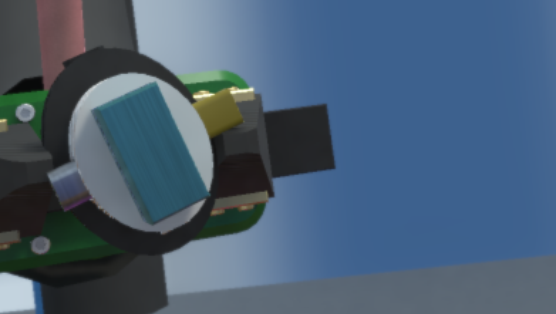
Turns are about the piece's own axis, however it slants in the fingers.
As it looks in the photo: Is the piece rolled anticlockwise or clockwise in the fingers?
Anticlockwise

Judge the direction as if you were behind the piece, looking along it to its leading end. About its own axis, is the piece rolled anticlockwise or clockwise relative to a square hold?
Clockwise

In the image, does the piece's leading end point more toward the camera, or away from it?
Toward

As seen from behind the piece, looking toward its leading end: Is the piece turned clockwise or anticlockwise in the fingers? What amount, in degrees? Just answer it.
18.2 deg clockwise

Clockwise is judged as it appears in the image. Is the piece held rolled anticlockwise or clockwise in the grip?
Anticlockwise
